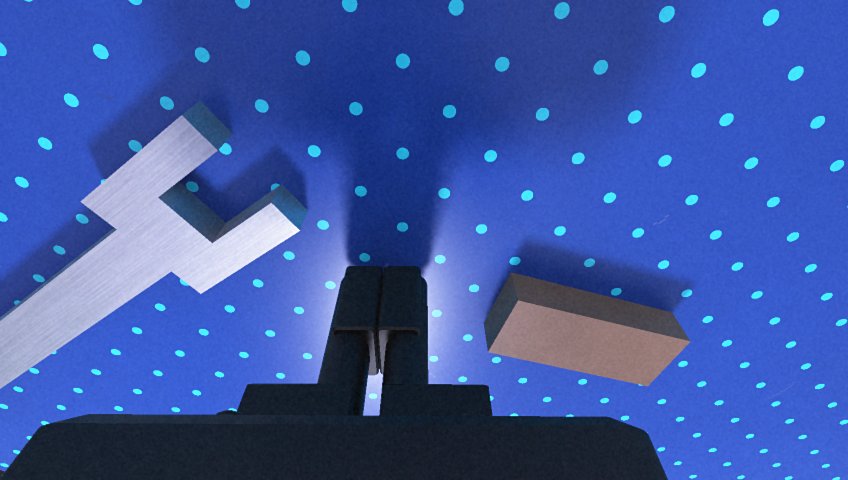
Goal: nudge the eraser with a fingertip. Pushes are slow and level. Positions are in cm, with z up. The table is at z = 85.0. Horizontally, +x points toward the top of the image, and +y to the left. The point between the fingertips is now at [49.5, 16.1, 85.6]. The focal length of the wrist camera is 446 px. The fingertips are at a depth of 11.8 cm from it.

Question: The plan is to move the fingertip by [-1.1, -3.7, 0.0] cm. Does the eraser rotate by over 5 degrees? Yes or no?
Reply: No
